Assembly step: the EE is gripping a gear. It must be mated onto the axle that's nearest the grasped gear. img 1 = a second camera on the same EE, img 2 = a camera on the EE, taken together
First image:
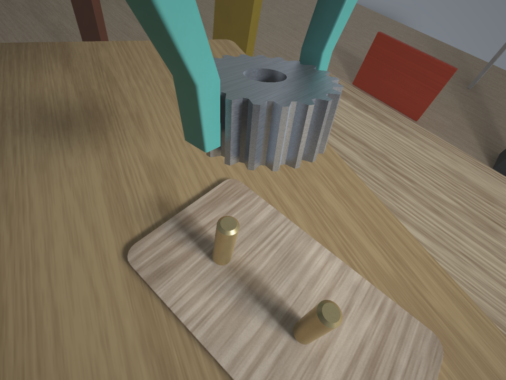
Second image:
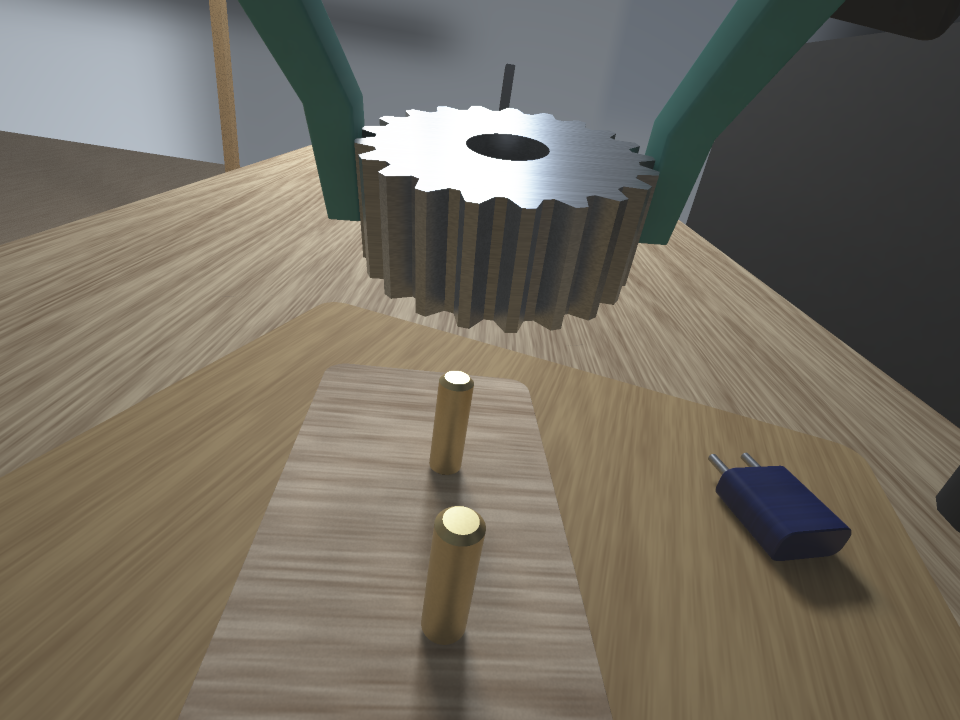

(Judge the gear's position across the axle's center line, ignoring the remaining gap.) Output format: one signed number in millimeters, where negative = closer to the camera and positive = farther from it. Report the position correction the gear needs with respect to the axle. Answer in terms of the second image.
-4.1
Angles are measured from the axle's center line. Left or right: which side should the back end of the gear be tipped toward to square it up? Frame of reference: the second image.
Right
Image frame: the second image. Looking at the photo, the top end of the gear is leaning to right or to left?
left
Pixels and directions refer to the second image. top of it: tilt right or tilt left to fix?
right
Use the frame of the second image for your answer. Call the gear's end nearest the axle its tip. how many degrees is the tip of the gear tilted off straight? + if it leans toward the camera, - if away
-11.4°
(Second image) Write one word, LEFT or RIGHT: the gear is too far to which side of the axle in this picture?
LEFT
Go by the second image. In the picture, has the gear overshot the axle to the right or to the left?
It has overshot to the left.
